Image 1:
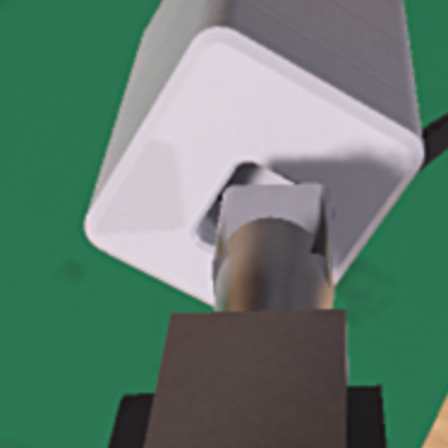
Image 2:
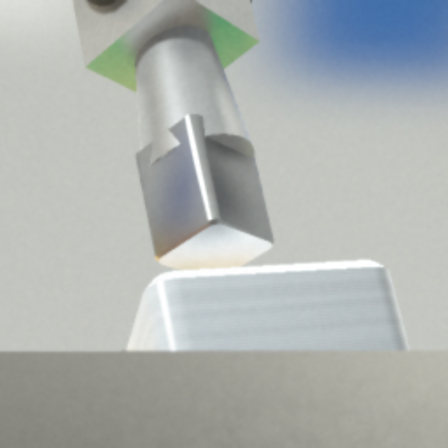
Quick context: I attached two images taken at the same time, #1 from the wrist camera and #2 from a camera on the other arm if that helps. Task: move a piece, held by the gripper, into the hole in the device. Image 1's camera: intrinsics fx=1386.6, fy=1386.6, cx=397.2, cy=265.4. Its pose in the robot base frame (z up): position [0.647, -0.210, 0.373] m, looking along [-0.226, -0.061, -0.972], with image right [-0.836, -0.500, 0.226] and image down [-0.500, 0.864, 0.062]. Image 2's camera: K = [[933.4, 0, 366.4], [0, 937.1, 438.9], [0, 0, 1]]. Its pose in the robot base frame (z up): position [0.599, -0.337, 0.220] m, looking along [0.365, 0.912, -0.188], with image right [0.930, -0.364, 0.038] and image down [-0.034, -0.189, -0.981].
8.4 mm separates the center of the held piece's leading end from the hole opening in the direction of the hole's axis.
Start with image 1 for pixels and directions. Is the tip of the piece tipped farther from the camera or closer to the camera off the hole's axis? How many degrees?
1° closer
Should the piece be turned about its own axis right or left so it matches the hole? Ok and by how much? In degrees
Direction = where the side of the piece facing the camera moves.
34° right
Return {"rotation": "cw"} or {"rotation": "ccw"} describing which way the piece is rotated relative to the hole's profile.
{"rotation": "ccw"}
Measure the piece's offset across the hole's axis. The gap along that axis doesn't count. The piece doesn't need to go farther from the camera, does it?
Yes, it does.
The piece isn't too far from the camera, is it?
No, it isn't.
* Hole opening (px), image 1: (262, 223)
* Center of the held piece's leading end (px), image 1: (279, 228)
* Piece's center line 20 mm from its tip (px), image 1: (270, 330)
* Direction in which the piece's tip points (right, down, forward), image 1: [-0.03, -0.52, 0.85]
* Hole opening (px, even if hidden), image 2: (220, 328)
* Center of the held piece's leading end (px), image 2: (216, 253)
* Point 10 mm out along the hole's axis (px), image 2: (205, 259)
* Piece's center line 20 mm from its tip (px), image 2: (187, 118)
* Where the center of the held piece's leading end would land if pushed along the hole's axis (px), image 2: (229, 313)
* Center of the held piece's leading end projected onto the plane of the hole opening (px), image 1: (281, 193)
